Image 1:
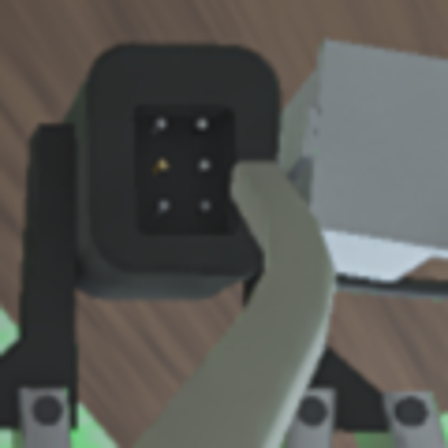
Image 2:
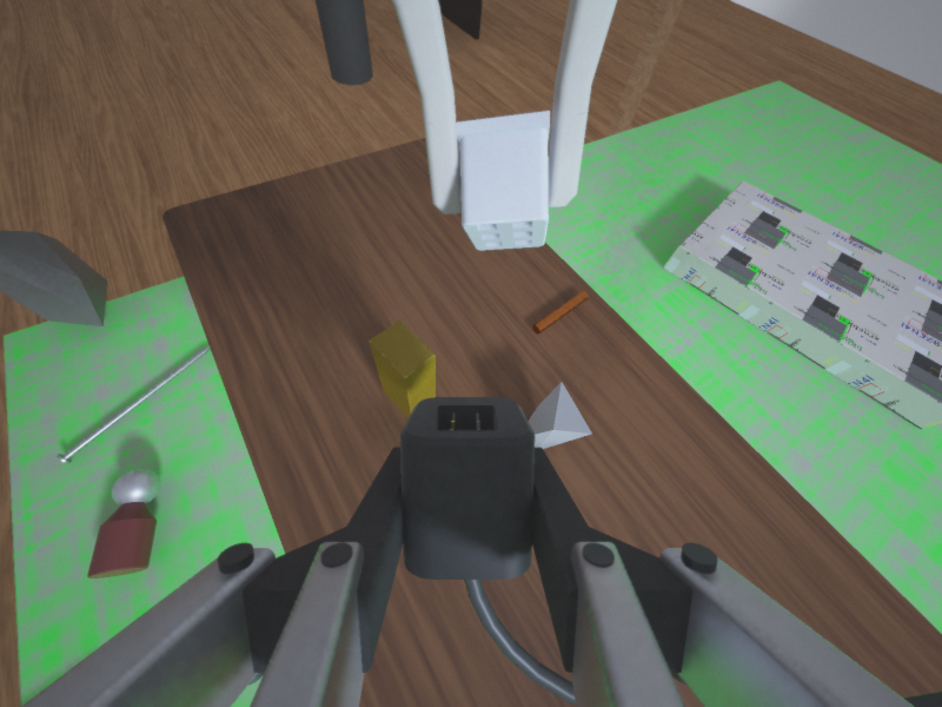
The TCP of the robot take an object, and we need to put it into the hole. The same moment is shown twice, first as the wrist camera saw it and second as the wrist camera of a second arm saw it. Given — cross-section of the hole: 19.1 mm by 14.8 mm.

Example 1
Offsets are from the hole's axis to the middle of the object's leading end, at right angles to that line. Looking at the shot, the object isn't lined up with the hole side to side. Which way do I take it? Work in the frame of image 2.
Left
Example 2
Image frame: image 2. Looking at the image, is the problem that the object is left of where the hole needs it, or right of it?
It's right of it.
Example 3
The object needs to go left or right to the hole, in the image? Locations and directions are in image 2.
Left
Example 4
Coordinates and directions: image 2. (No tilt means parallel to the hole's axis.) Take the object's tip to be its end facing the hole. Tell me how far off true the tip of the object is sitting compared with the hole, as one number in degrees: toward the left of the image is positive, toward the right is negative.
-2°
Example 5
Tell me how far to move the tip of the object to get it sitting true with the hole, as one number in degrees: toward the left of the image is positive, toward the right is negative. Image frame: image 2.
2°
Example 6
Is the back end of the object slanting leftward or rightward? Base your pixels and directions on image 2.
It slants leftward.
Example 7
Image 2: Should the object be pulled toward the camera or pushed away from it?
pushed
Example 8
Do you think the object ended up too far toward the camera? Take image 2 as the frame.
Yes
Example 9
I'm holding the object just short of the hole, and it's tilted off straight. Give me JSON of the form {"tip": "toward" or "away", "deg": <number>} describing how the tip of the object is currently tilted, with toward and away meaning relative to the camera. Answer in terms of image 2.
{"tip": "toward", "deg": 5}
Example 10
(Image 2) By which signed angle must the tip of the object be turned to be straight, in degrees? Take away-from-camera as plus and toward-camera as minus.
+5°
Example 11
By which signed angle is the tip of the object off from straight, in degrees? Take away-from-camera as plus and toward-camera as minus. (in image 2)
-5°
